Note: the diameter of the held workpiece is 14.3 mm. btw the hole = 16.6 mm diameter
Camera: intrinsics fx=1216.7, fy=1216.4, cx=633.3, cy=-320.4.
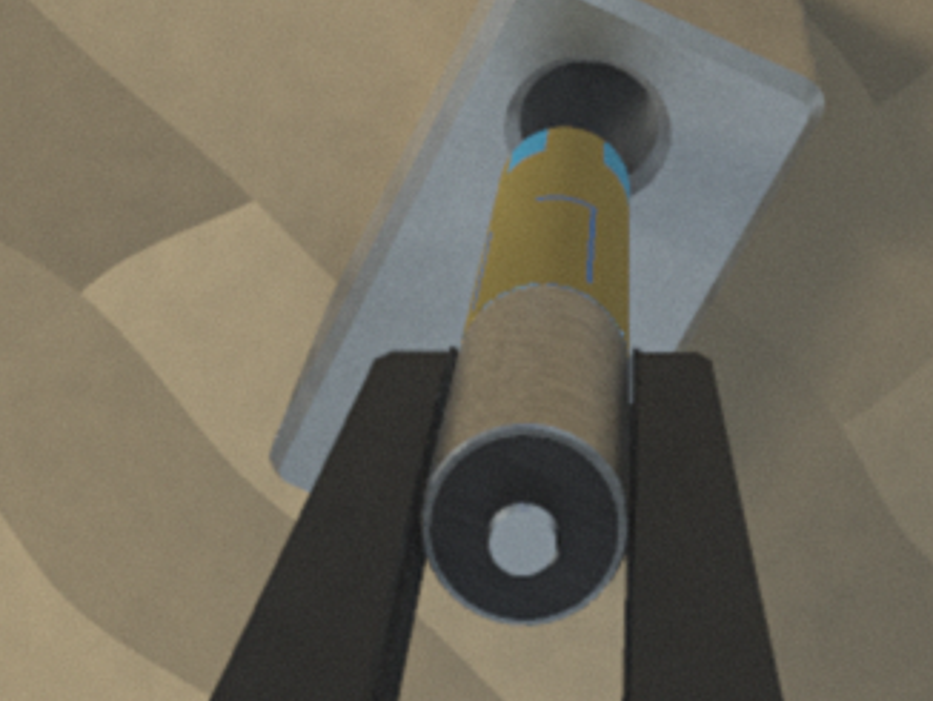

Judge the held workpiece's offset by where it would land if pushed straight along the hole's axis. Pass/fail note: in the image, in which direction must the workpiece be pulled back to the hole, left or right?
Right

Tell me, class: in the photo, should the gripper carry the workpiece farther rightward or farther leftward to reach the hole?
It should carry it farther rightward.

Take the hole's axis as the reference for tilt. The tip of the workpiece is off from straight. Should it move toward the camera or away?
toward

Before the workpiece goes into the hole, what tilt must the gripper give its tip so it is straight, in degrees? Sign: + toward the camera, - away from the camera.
+10°

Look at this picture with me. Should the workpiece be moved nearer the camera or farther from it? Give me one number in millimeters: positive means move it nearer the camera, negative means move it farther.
+0.7 mm

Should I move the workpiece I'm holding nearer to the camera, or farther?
I should move it nearer.

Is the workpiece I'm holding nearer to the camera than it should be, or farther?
It's farther than it should be.
